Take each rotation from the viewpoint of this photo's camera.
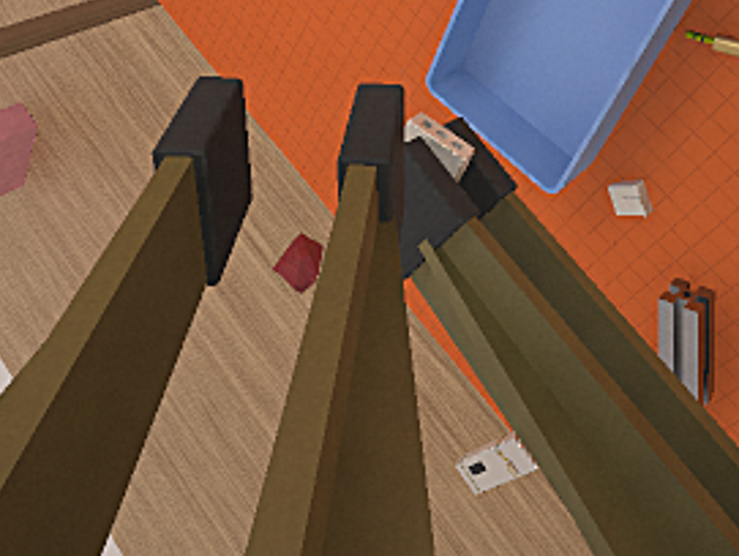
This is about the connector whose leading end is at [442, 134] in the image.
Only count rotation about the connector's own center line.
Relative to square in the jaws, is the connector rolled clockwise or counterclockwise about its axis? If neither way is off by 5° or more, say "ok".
counterclockwise
